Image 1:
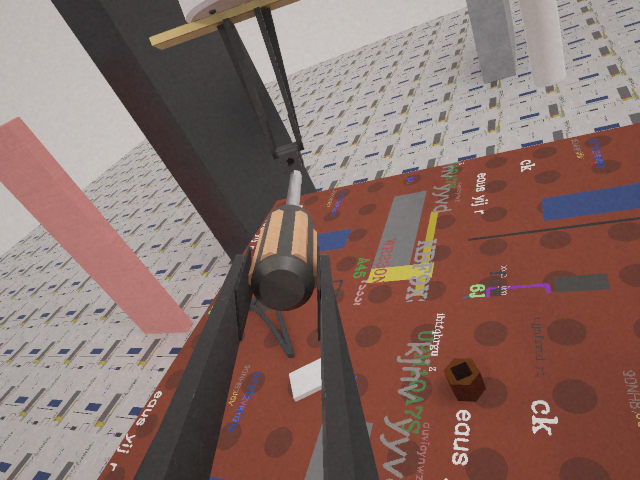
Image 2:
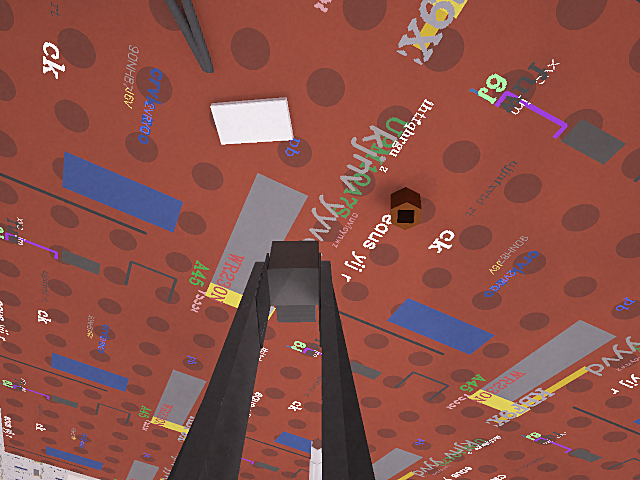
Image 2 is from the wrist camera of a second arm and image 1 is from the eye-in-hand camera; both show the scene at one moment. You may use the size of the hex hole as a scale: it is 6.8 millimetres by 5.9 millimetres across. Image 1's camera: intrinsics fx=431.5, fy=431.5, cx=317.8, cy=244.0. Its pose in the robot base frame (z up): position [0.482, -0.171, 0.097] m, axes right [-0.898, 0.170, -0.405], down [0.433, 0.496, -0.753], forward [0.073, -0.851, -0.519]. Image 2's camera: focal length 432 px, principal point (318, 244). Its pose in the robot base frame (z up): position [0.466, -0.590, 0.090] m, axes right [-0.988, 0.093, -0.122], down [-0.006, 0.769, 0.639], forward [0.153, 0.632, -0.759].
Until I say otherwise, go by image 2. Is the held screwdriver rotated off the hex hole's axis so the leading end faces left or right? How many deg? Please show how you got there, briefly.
Leading end at (317, 443)
20 mm back along its center line: (316, 470)
If it were straight, that would be at (318, 470)
The difference has a component of 2.3 px left
At about 2.18 px/mm, that's 2.3 / 2.18 = 1.1 mm
Its back end leans asin(1.1 / 20) = 3° that way, so its leading end points right
Answer: Right, 3°
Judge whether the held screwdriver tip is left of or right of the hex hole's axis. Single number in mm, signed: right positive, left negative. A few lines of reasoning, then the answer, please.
Leading end at (317, 443), hex hole at (297, 308)
Gap along the axis ≈ 69.9 mm
Pushed straight in, it lands at (313, 322)
Its miss has a component of 15.4 px right
Scale that way ≈ 2.8 px/mm
Offset = 15.4 / 2.8 = 5.5 mm
Answer: 5.5
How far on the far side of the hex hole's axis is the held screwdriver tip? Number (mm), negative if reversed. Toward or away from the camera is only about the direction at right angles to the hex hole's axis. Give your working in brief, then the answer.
Image 2: leading end at (317, 443), hex hole at (297, 308)
Image 1: leading end at (296, 175), hex hole at (290, 162)
Let g be the gap along the axis, d the offset away from image 2's camera, and s the offset to the right in image 2
s ≈ 5.5 mm
In image 2 it looks 58.6 mm out along the axis: 0.76 g - 0.64 d + 0.01 s = 58.6
In image 1 it looks 7.3 mm out along the axis: 0.23 g + 0.94 d - 0.25 s = 7.3
Solving: g = 70.3 mm, d = -8.0 mm
Answer: -8.0
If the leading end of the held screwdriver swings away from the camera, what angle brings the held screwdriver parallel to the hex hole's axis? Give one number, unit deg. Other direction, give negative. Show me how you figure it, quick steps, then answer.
Leading end at (317, 443)
20 mm back along its center line: (316, 470)
If it were straight, that would be at (318, 470)
The difference has a component of 0.2 px farther from the camera
At about 2.11 px/mm, that's 0.2 / 2.11 = 0.1 mm
Its back end leans asin(0.1 / 20) = 0° that way
Answer: 0
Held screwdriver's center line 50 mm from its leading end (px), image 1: (292, 204)
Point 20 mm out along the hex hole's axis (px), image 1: (290, 169)
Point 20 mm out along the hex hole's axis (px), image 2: (299, 348)
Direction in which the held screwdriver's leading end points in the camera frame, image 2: [0.03, -0.85, -0.53]
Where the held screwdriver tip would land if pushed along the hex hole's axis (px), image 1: (294, 149)
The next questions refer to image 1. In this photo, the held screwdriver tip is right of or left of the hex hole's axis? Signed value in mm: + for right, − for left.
3.4
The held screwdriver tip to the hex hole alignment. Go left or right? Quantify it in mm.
Left, 3.4 mm
